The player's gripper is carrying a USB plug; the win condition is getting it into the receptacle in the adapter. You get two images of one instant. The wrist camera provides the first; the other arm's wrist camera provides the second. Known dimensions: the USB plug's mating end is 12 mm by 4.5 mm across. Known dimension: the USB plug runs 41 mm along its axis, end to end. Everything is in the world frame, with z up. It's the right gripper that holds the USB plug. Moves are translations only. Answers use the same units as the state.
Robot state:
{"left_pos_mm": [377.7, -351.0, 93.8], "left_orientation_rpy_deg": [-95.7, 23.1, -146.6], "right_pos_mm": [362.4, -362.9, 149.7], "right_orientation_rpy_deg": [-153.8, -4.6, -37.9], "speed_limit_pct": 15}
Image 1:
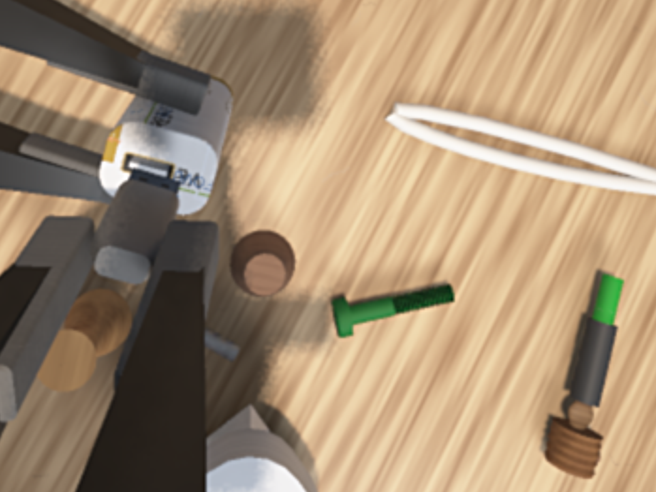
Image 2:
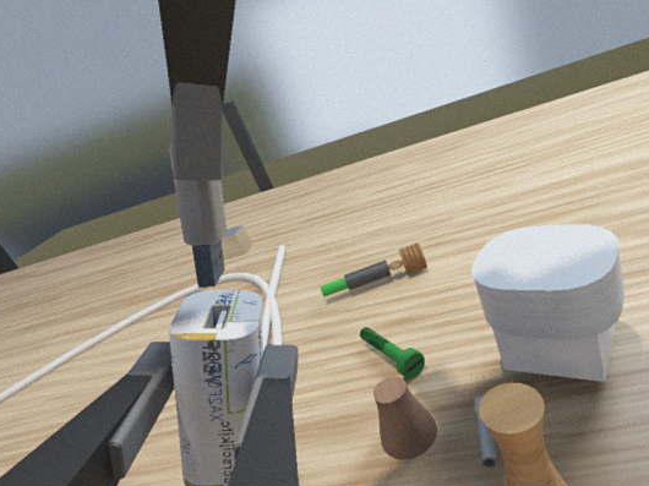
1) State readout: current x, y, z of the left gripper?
[377.7, -351.0, 93.8]
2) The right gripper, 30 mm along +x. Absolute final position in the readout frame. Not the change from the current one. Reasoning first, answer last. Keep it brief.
Now at [362.4, -362.9, 149.7]
Move by [30.0, 0.0, 0.0]
x: 362.4 + 30.0 = 392.4
y: -362.9 + 0.0 = -362.9
z: 149.7 + 0.0 = 149.7
Answer: [392.4, -362.9, 149.7]
